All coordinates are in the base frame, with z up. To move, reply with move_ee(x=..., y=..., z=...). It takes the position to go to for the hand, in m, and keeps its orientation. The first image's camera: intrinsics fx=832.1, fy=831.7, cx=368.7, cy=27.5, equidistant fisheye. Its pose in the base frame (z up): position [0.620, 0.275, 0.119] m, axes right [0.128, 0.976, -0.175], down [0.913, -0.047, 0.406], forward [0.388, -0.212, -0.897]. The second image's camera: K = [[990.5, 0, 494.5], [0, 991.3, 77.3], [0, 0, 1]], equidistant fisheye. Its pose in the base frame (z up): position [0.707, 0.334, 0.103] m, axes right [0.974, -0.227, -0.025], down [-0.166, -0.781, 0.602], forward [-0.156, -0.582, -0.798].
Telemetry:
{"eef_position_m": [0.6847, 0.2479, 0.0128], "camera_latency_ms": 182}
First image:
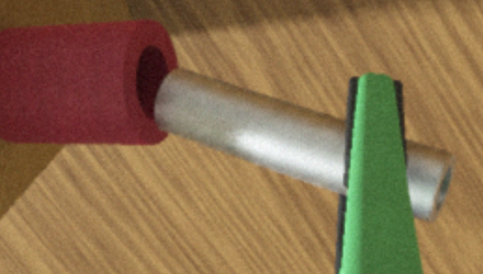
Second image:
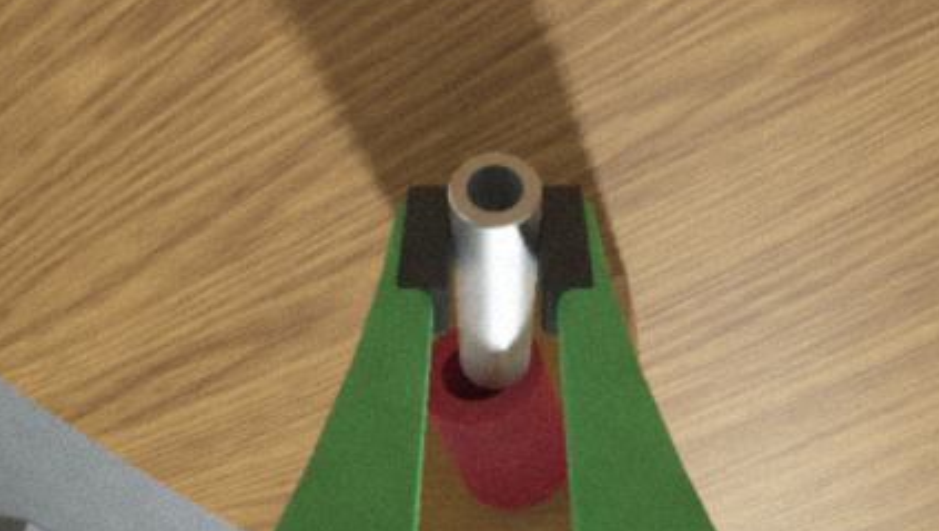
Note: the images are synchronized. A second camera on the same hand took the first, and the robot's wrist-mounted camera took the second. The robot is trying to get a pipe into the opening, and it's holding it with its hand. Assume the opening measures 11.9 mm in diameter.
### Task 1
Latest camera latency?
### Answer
182 ms
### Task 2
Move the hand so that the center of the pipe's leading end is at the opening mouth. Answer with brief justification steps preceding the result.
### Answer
Now at [0.6847, 0.2479, 0.0128]
Move by [-0.0032, -0.0028, 0.0001]
x: 0.6847 - 0.0032 = 0.6815
y: 0.2479 - 0.0028 = 0.2451
z: 0.0128 + 0.0001 = 0.0129
Final answer: move_ee(x=0.6815, y=0.2451, z=0.0129)
